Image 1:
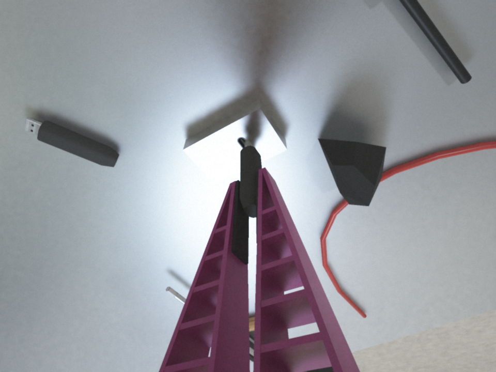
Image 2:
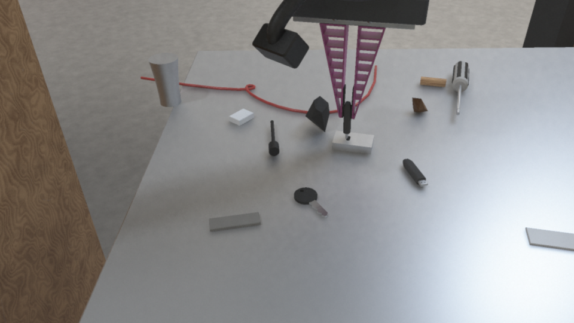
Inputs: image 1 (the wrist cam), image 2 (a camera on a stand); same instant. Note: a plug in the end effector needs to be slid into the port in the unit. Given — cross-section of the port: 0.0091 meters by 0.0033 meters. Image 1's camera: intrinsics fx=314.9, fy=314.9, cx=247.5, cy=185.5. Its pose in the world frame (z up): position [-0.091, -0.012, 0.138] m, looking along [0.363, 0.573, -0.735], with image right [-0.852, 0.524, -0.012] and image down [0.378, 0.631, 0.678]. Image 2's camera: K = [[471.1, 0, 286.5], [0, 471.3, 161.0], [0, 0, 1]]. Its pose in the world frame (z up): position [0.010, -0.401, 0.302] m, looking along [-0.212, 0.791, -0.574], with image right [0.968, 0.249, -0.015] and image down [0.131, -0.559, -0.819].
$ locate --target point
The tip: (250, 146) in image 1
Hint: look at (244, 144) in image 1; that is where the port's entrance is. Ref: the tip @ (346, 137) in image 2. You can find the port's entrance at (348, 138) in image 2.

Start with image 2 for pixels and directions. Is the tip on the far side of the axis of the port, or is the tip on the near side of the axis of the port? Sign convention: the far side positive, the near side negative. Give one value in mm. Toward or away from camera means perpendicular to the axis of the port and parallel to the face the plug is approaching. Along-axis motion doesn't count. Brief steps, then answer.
Image 2: tip at (346, 137), port at (348, 138)
Image 1: tip at (250, 146), port at (244, 144)
Let g be the gap along the axis, d the offset away from image 2's camera, and s the offset to the right in image 2
s ≈ -1.9 mm
In image 2 it looks 1.3 mm out along the axis: 0.85 g + 0.53 d = 1.3
In image 1 it looks 2.9 mm across the axis (right is positive): 0.64 d - 0.77 s = 2.9
Solving: g = 0.1 mm, d = 2.2 mm
Answer: 2.2
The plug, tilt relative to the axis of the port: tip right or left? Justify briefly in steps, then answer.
Tip at (346, 137)
30 mm back along its center line: (347, 114)
If it were straight, that would be at (348, 114)
The difference has a component of 0.9 px left
At about 0.89 px/mm, that's 0.9 / 0.89 = 1.0 mm
Its back end leans asin(1.0 / 30) = 2° that way, so its tip points right
Answer: Right
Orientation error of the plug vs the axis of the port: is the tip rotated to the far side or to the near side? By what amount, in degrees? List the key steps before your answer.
If it were straight, the plug would be seen about 58° from end-on
It's seen about 59° from end-on
Its back end leans 59 - 58 = 1° to the far side, so its tip points to the near side
Answer: Near side, 1°
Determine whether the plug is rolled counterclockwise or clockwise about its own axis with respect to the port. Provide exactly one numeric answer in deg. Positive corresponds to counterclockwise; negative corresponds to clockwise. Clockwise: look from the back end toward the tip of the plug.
0
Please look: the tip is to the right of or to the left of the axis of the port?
Left
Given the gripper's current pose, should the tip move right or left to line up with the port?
Right
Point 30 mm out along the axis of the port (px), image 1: (243, 185)
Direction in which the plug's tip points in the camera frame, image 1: [-0.02, -0.67, 0.74]
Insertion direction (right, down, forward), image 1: [0.01, -0.68, 0.74]
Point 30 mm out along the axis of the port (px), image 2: (349, 115)
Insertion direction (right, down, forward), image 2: [0.02, 0.82, 0.57]
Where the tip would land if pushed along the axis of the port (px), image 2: (346, 137)
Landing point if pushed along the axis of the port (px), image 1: (250, 145)
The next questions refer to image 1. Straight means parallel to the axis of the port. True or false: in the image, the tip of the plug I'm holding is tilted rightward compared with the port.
False
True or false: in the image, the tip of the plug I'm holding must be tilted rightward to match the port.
True
